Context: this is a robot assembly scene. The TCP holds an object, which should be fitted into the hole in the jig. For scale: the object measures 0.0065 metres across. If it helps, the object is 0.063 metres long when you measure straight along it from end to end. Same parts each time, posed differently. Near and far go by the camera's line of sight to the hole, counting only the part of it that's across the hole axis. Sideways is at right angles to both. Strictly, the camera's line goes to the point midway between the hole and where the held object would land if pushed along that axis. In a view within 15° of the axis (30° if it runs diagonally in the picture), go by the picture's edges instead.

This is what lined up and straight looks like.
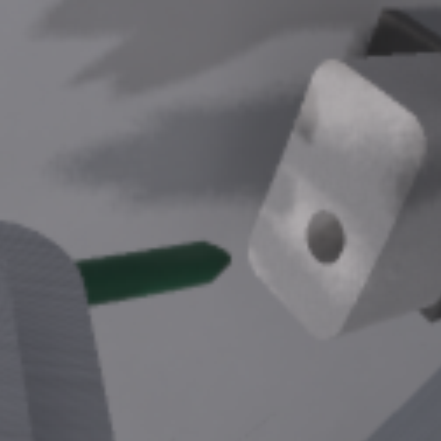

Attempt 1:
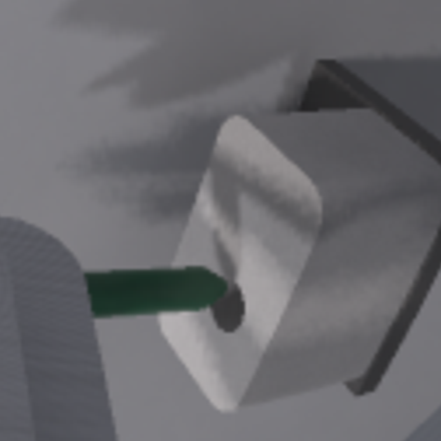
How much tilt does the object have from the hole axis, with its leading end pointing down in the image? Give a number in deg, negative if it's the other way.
3

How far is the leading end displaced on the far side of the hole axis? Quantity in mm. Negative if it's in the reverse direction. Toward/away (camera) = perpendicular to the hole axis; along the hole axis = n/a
-2
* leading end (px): (221, 286)

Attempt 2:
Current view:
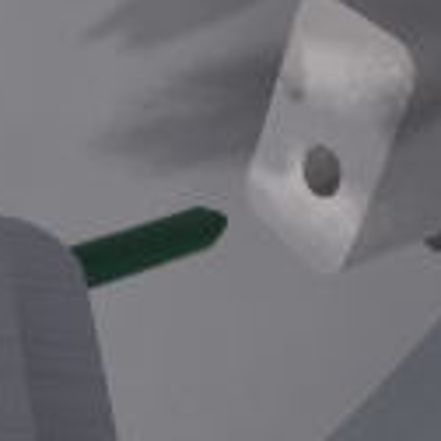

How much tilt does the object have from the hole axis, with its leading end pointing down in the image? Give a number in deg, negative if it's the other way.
-4

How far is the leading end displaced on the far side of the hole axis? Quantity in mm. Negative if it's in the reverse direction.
1
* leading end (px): (221, 220)

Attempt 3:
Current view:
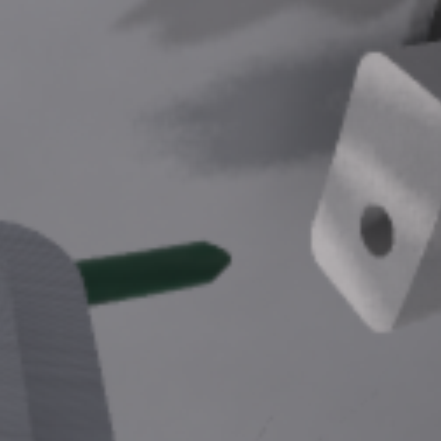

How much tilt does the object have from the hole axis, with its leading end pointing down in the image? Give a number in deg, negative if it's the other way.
1

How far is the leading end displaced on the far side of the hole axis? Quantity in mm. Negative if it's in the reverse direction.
1
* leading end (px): (224, 258)

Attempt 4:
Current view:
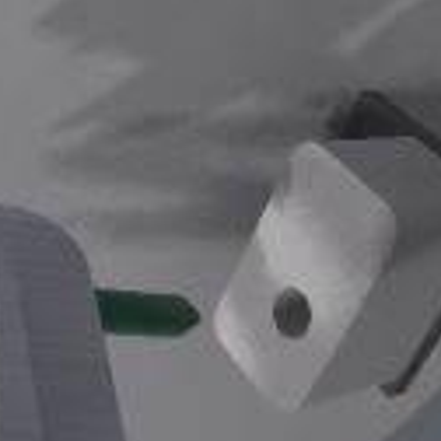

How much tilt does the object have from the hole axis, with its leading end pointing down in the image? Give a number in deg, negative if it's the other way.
8

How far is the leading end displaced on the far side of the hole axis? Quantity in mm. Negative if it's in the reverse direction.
1
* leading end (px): (194, 317)

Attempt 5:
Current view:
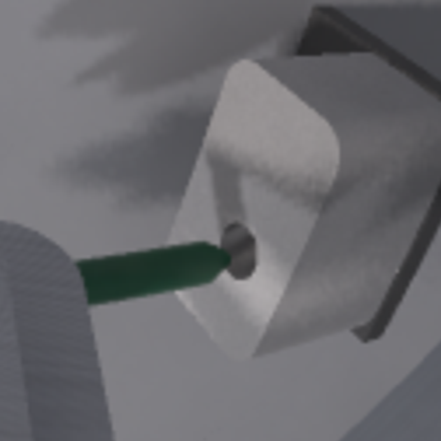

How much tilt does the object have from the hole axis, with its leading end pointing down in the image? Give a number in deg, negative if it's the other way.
0

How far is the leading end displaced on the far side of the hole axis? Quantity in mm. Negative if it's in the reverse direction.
0
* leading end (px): (224, 258)

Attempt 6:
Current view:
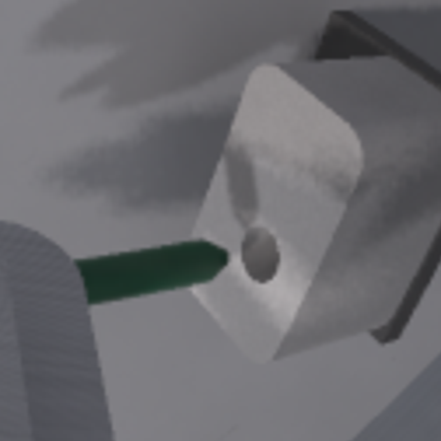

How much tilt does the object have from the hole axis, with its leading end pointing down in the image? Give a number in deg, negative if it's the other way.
0

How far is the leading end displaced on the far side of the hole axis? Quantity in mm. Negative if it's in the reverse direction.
2
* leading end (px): (223, 256)

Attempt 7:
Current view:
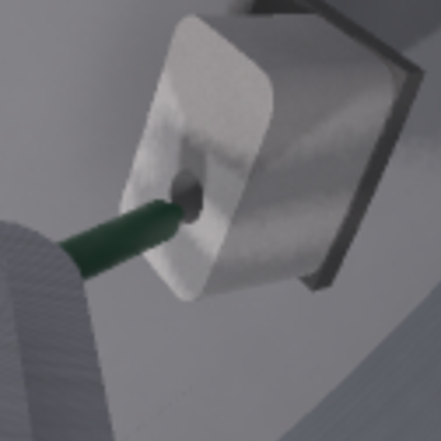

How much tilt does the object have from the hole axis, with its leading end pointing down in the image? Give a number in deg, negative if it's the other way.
-12

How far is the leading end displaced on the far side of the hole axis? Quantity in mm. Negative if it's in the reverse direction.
-1
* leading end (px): (176, 212)
